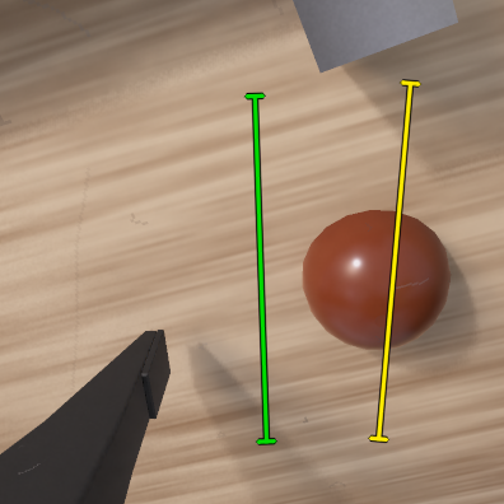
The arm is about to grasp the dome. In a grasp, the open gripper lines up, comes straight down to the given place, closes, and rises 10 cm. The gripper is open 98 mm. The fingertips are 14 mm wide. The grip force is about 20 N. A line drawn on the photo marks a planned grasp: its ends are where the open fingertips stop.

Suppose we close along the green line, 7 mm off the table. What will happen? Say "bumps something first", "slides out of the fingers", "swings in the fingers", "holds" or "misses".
misses
